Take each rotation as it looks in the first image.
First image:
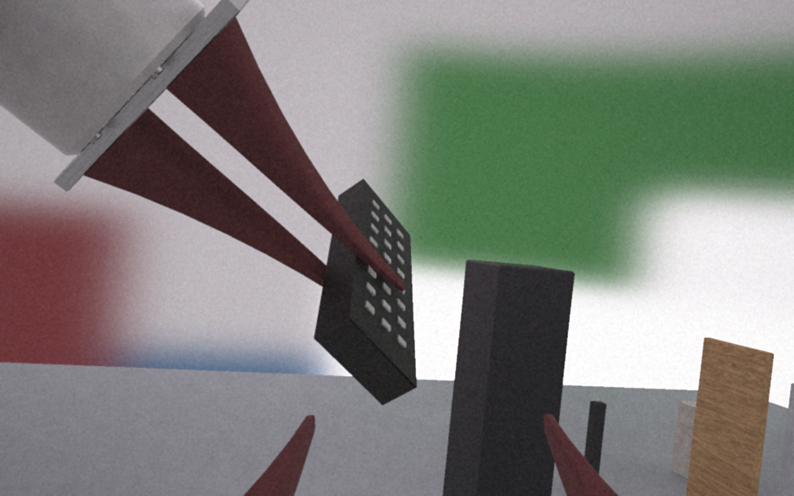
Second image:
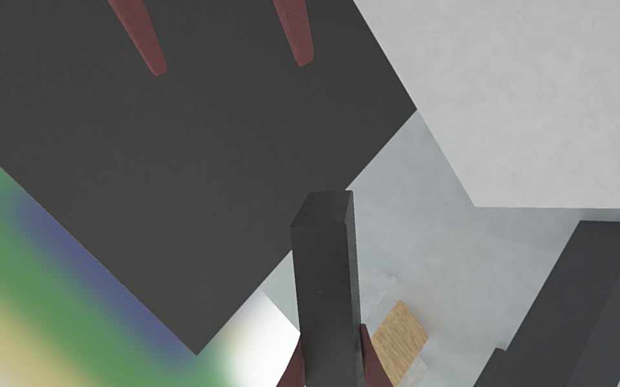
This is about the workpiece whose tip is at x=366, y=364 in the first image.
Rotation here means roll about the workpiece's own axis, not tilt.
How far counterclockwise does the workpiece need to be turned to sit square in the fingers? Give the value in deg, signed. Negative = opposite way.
+5
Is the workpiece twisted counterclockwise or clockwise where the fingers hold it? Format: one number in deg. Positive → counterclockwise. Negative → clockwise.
-5
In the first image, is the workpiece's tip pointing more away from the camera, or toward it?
toward
